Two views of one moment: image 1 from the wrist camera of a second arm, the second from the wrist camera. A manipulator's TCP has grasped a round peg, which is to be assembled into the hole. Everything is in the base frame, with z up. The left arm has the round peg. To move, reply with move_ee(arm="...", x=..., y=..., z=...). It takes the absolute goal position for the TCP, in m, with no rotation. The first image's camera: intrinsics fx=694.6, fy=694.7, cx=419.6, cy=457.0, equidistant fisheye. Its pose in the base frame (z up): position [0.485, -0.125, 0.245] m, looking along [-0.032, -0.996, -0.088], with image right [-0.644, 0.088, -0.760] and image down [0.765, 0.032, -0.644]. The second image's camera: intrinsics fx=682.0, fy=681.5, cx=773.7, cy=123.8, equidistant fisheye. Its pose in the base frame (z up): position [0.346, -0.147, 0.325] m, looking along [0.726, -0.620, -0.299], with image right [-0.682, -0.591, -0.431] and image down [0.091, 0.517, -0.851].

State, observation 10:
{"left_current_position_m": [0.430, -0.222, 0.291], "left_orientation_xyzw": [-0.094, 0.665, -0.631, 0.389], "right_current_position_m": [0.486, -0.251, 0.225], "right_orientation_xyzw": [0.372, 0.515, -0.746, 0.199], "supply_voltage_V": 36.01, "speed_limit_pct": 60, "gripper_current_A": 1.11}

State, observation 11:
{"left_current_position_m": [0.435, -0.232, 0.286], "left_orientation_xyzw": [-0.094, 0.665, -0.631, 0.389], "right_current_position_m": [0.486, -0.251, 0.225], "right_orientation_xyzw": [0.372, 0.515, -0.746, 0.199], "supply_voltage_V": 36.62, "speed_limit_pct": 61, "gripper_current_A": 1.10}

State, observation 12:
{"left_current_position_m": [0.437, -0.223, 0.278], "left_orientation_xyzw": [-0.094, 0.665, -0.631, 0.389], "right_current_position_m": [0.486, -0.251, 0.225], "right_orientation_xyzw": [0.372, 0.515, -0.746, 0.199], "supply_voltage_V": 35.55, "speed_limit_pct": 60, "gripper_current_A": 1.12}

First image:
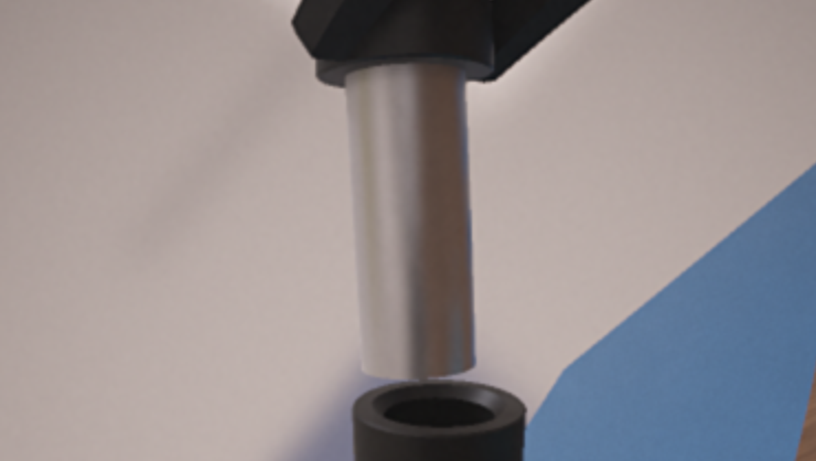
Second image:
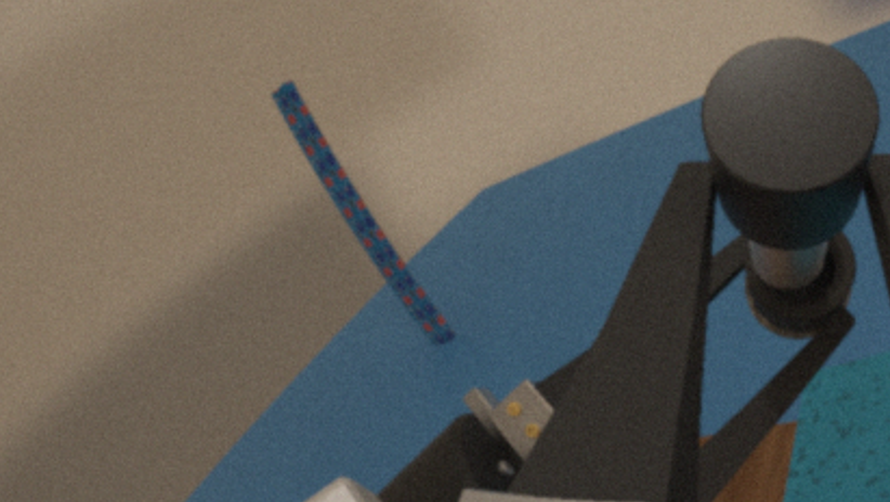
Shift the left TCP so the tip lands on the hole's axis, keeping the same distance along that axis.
move_ee(arm="left", x=0.434, y=-0.224, z=0.276)
